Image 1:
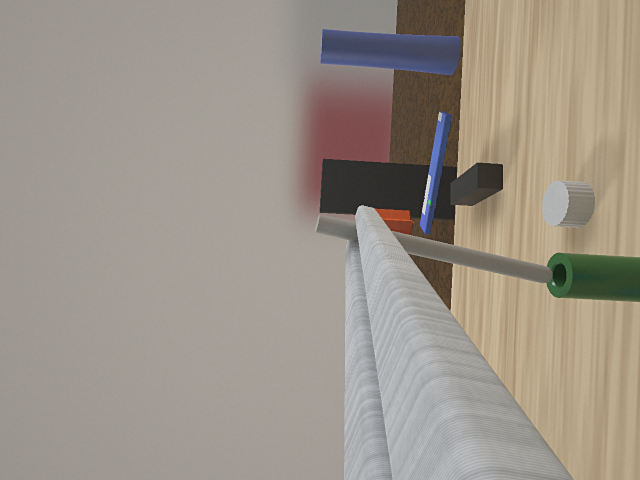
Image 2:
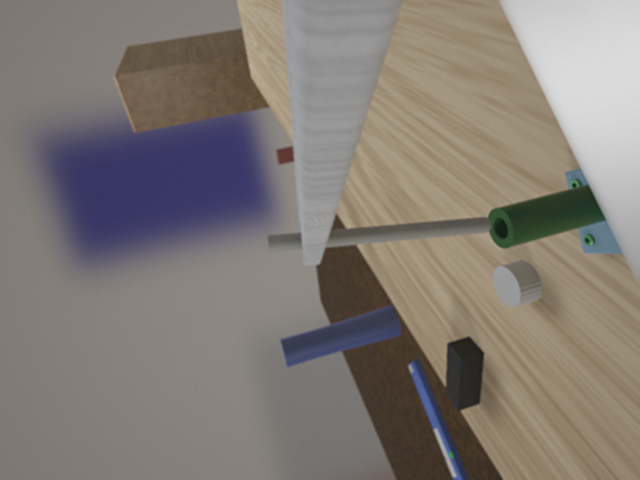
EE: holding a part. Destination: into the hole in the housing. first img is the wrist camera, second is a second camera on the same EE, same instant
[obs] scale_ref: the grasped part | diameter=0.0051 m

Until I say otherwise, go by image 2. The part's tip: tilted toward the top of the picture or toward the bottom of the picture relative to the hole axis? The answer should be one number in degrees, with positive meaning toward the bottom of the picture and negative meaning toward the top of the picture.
9

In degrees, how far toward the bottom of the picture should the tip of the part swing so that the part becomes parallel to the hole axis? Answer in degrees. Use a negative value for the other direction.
-9
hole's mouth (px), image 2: (499, 228)
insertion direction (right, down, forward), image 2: [0.96, -0.24, 0.17]

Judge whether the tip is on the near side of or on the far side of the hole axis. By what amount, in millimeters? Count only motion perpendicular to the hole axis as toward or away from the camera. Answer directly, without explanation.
2 mm to the near side

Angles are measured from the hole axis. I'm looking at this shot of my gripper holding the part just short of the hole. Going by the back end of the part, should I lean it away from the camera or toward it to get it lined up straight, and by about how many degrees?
Toward the camera, 4°

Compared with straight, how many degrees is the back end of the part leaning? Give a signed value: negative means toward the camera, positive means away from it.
+4°
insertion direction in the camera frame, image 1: [1.00, 0.06, 0.03]
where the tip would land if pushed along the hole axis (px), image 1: (564, 277)
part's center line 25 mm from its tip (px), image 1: (468, 257)
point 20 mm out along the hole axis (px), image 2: (442, 243)
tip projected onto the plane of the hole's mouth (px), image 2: (502, 221)
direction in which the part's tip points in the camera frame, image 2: [0.99, -0.09, 0.09]
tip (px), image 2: (490, 224)
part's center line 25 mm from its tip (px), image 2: (412, 231)
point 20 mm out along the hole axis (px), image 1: (490, 271)
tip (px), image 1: (550, 276)
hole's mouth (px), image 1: (558, 275)
